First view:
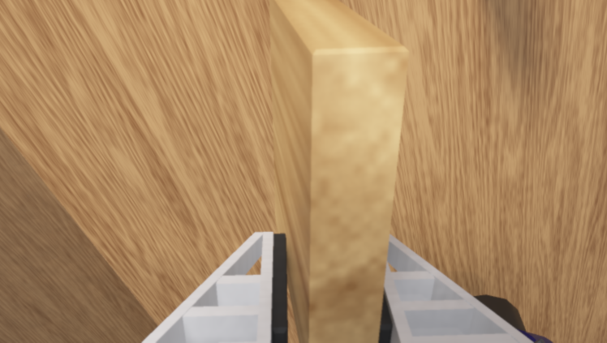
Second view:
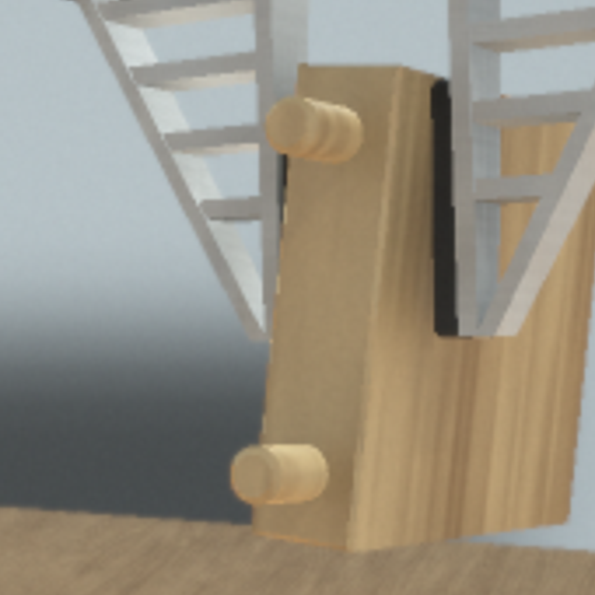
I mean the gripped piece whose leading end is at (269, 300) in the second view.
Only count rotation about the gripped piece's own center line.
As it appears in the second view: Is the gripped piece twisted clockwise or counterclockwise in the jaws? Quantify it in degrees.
7.1° clockwise
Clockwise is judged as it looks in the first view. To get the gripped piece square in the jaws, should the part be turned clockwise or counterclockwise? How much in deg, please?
7.1° clockwise
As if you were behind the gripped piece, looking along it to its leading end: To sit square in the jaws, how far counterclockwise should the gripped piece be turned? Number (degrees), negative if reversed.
-7.1
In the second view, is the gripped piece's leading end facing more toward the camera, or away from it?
toward
